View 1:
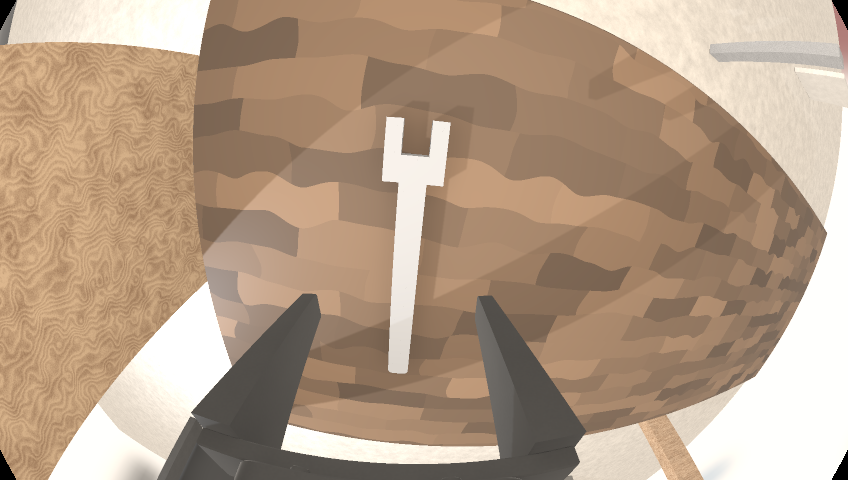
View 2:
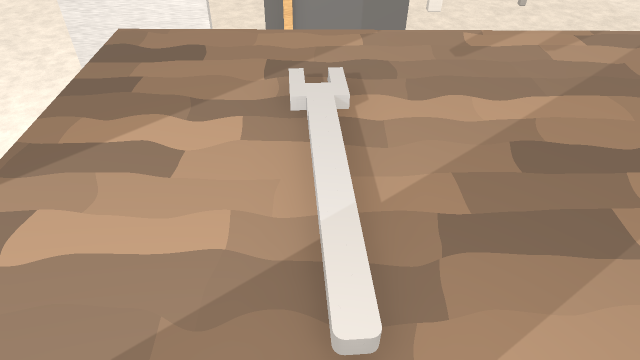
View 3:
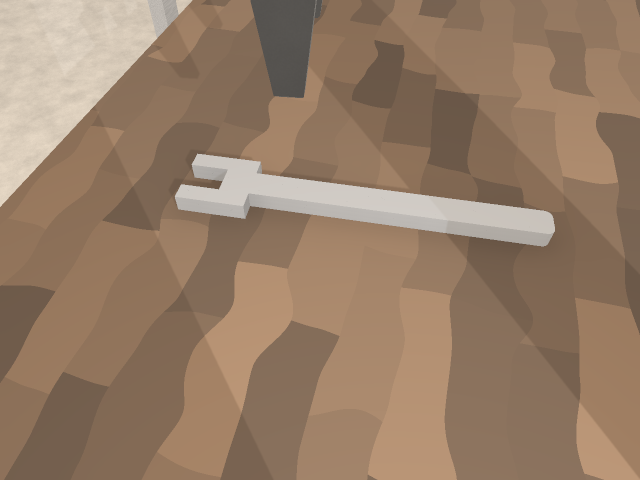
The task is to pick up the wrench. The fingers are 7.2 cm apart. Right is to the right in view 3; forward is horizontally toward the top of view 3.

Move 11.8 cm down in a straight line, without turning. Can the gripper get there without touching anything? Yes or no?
No
